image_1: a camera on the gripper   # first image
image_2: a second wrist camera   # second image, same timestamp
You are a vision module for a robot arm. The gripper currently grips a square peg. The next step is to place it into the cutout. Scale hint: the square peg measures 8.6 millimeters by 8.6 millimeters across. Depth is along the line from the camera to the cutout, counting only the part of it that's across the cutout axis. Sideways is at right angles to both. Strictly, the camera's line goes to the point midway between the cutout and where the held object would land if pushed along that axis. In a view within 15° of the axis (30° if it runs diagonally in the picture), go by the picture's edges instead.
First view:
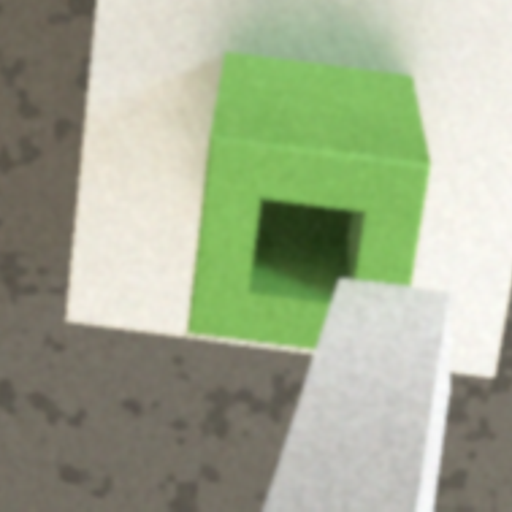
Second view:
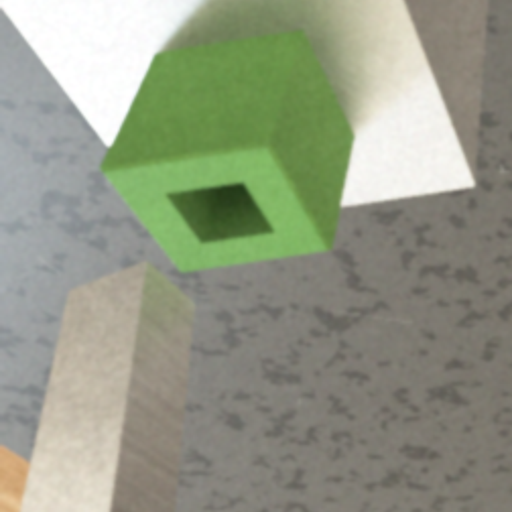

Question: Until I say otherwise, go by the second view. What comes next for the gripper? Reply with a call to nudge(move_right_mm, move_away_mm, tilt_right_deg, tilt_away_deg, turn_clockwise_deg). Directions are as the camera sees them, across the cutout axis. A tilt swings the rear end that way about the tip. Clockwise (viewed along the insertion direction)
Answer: nudge(5.6, -4.0, -9, 6, 7)
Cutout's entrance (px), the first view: (306,252)
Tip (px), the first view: (393,334)
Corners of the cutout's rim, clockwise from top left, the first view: (260,198), (365,211), (351,306), (248,293)
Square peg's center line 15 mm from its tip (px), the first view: (366,456)
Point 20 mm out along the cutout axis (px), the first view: (305,398)
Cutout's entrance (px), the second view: (221,213)
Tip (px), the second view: (134,296)
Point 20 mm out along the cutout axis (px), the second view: (172,364)
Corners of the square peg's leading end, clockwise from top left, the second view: (69,289), (147,259), (195,302), (121,330)
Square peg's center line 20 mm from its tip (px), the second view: (107,465)
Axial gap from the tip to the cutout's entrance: 1.0 cm
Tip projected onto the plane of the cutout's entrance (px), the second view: (162,221)
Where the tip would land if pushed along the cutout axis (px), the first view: (385,264)
